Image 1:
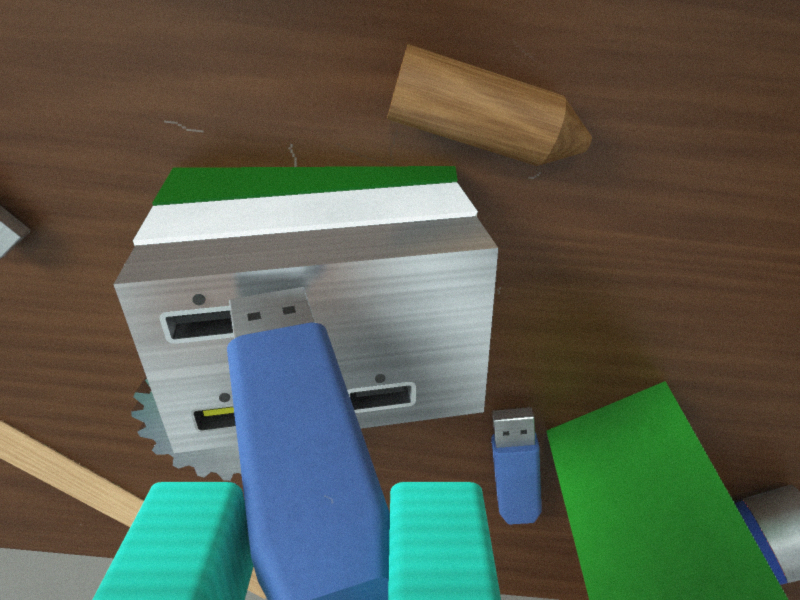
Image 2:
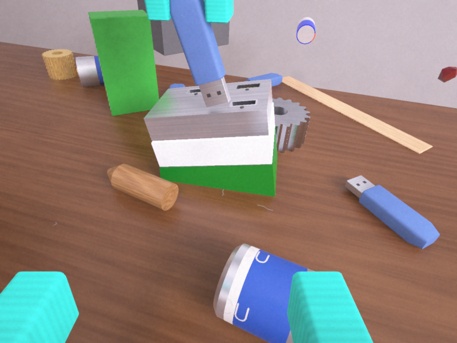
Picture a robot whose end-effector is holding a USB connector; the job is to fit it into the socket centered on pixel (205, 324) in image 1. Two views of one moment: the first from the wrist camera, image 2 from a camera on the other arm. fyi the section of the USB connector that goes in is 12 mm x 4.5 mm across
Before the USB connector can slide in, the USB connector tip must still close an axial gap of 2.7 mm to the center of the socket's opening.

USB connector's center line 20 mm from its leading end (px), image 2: x=205, y=62
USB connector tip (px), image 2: x=218, y=103
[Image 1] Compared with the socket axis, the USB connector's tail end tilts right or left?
right
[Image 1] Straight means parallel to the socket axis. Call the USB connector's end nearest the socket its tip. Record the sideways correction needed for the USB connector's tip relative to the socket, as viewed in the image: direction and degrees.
Right, 10°
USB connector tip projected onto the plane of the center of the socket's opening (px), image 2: x=219, y=108
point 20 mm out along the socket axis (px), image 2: x=238, y=62
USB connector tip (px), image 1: x=268, y=303
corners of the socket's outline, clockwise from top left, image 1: x=164, y=316, x=240, y=309, x=244, y=331, x=171, y=339
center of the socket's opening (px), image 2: x=243, y=103
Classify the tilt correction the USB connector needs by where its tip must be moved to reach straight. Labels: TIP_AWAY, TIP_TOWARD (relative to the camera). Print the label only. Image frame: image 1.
TIP_AWAY
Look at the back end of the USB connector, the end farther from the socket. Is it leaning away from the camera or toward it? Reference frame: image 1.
Away
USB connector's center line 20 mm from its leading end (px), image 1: x=288, y=389
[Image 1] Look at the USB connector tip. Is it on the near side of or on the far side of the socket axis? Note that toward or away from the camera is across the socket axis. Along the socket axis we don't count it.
near side
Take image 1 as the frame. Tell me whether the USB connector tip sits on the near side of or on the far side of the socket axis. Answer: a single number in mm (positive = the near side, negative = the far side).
7.9
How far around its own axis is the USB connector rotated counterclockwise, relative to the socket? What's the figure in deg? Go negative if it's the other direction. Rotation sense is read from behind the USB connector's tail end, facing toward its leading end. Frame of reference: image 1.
-2
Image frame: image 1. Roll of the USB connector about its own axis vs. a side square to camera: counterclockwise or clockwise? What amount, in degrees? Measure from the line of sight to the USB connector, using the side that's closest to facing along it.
3 degrees clockwise
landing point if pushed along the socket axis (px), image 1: x=269, y=294
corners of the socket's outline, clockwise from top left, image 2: x=232, y=101, x=256, y=100, x=255, y=104, x=230, y=106
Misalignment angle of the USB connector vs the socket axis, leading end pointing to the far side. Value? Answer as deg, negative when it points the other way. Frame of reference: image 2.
-7
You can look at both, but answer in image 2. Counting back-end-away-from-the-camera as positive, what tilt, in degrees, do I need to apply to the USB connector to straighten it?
-7 degrees
